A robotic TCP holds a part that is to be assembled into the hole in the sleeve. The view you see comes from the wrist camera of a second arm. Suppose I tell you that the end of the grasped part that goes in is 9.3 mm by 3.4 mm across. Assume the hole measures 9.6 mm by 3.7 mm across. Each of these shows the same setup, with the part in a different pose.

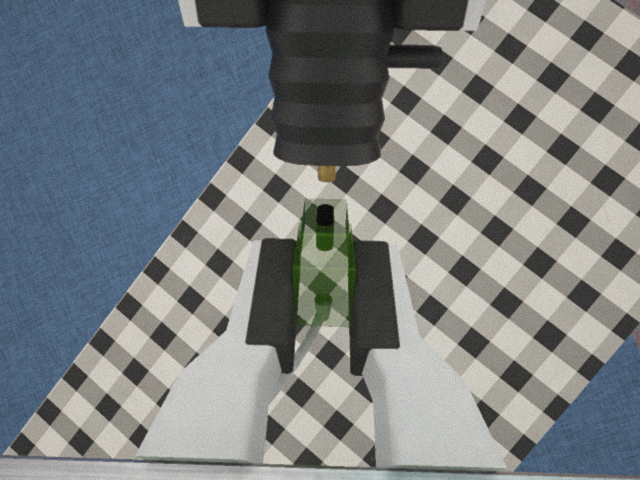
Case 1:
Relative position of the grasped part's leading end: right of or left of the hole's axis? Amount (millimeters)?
0.0 mm
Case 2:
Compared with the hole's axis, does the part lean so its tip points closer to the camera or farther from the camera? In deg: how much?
0.0°
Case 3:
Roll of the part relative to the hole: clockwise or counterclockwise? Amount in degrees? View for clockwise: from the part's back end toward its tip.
0.0°
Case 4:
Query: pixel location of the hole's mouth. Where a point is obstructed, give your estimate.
x=325, y=214

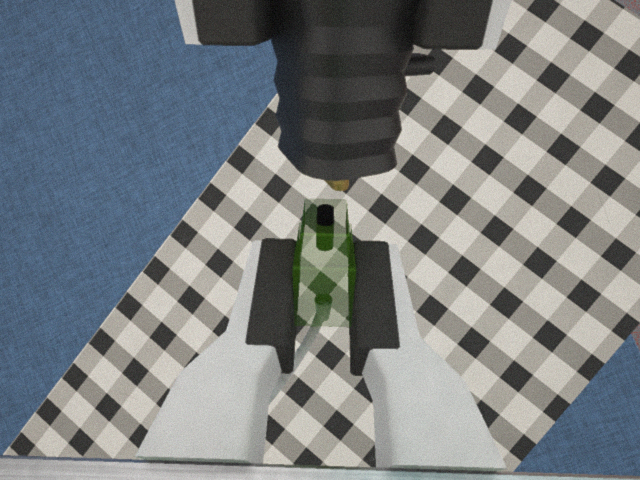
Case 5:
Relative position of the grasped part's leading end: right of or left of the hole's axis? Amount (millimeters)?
right, 1.4 mm
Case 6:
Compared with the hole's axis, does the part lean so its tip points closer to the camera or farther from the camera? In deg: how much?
farther, 1.8°
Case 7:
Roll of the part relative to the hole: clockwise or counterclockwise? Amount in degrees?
counterclockwise, 24.4°
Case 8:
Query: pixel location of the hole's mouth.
x=325, y=214

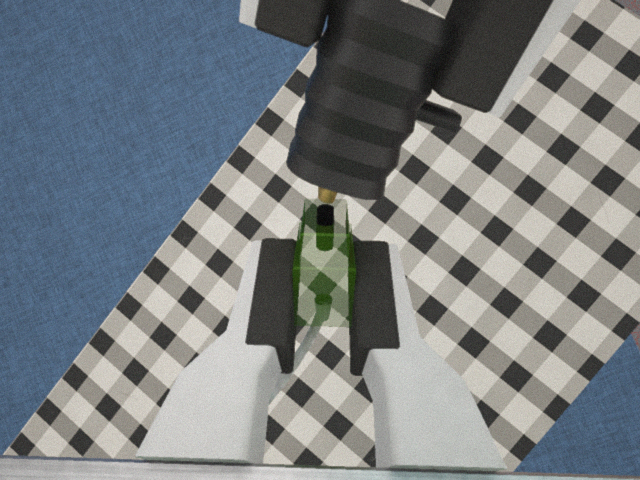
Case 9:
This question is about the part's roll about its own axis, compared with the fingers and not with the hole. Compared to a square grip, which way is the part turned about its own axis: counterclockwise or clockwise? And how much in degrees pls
counterclockwise, 4.1°
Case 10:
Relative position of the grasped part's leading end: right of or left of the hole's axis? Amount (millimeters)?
left, 0.1 mm
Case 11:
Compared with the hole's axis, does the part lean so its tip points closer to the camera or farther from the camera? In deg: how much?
farther, 0.1°
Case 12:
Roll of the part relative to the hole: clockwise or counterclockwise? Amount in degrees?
counterclockwise, 1.2°
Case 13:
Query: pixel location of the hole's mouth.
x=325, y=214

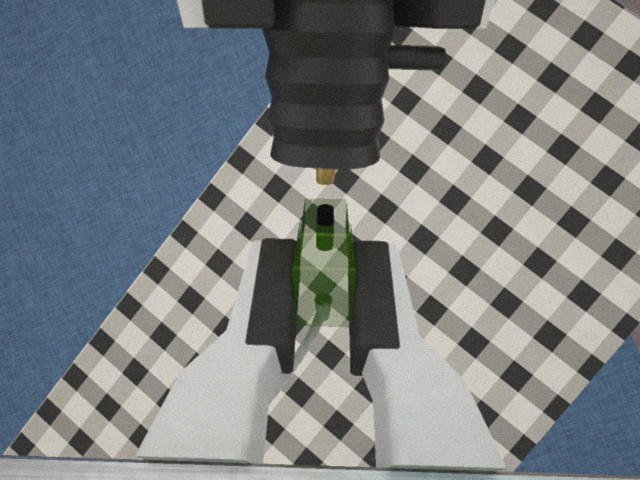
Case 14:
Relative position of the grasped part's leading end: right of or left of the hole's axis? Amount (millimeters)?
left, 0.1 mm
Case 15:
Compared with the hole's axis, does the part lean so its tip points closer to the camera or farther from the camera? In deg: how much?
0.0°
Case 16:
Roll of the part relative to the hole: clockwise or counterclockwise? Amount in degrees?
clockwise, 2.8°
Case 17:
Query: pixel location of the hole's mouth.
x=325, y=214

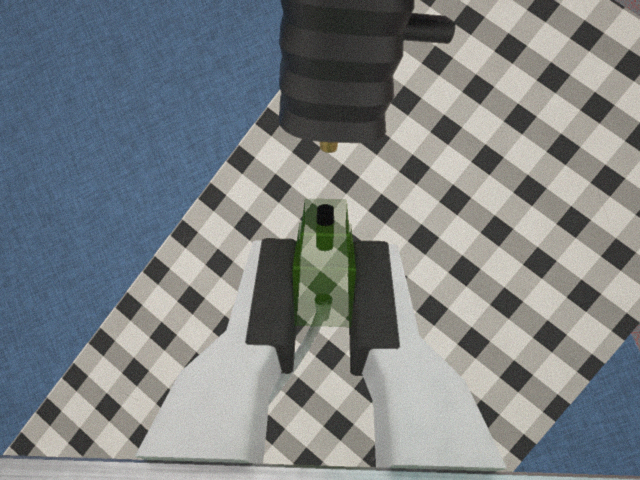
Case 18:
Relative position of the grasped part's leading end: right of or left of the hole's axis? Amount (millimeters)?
0.0 mm
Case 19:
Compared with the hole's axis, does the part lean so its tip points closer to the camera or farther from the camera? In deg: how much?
farther, 10.1°
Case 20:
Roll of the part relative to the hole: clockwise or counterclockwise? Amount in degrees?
counterclockwise, 5.6°
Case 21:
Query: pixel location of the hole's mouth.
x=325, y=214
